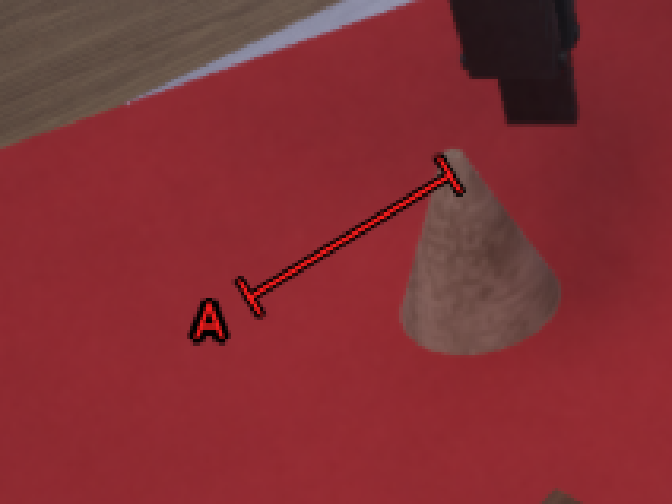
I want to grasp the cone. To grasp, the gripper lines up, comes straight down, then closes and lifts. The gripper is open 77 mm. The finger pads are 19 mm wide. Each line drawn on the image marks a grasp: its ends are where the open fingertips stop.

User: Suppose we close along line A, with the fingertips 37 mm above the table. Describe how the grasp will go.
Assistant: A finger catches its edge, and pushes it aside.
